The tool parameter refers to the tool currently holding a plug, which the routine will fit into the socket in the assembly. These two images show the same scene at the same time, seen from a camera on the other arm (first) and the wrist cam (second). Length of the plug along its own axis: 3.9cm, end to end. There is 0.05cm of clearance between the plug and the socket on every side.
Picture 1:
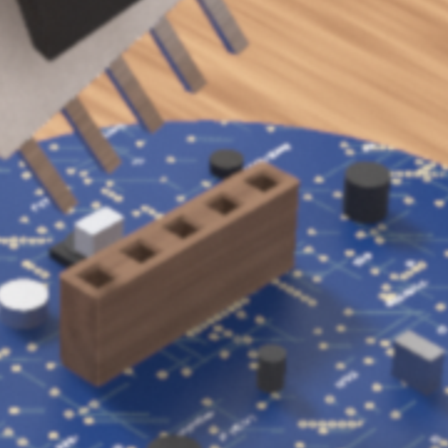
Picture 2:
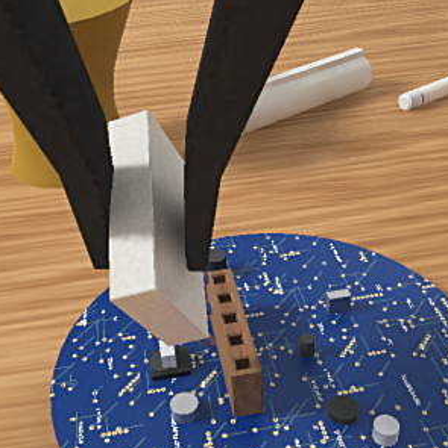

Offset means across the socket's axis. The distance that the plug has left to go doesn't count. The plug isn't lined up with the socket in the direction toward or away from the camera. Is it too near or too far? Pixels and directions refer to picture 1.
Too far
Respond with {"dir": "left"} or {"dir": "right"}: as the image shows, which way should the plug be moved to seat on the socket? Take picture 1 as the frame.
{"dir": "right"}
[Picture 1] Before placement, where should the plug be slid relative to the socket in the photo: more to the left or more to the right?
It should be slid more to the right.
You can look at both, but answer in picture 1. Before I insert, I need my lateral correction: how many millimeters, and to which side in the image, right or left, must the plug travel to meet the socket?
4 mm, right
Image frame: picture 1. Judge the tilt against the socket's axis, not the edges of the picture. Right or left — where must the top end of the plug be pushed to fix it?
It must be pushed to the right.
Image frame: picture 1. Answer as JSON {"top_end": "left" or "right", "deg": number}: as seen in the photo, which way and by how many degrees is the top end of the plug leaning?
{"top_end": "left", "deg": 30}
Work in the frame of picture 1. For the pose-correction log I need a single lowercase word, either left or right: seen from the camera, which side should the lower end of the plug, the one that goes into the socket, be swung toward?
left
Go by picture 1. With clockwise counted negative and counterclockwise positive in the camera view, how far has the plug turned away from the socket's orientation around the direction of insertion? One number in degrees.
-9°
